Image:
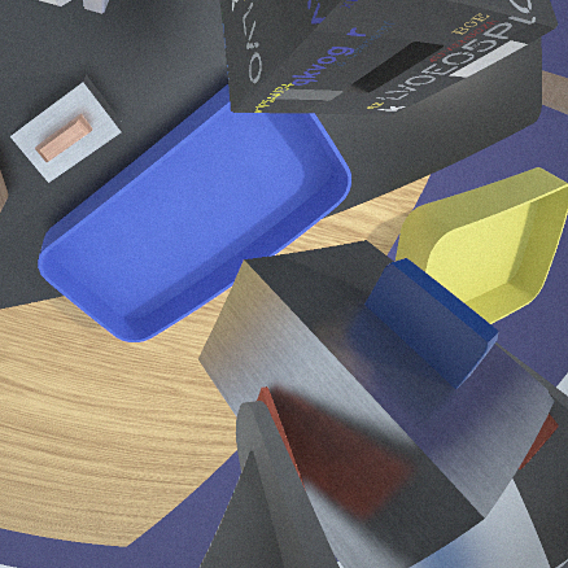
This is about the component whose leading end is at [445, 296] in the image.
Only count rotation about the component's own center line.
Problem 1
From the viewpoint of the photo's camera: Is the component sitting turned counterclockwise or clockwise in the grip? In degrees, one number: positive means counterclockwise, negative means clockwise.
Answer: 20

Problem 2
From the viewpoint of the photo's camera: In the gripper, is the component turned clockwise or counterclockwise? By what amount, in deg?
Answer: Counterclockwise, 20°

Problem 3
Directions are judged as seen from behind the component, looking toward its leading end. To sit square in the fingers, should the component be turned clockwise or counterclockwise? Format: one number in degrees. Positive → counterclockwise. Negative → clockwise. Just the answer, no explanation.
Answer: 20

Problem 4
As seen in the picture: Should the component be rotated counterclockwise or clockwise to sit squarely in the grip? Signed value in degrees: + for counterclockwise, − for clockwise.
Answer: -20
